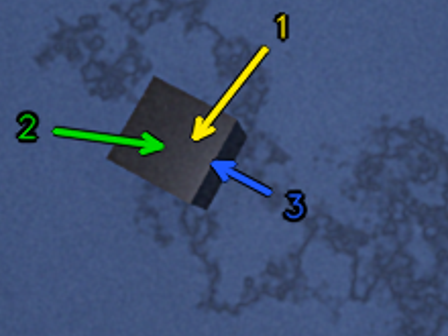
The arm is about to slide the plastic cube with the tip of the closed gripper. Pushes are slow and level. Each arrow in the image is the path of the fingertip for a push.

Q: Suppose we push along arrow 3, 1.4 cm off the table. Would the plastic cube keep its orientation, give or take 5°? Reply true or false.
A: true
